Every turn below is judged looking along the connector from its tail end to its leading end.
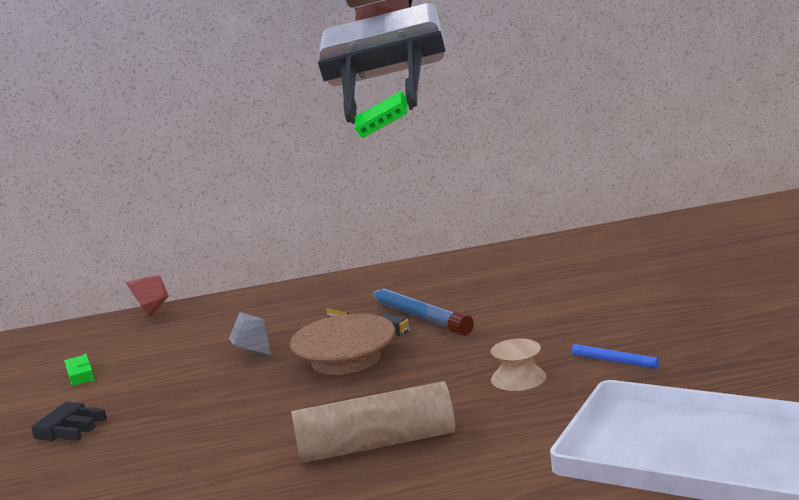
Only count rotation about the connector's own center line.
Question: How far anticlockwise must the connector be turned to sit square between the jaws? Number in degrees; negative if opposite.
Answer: 16
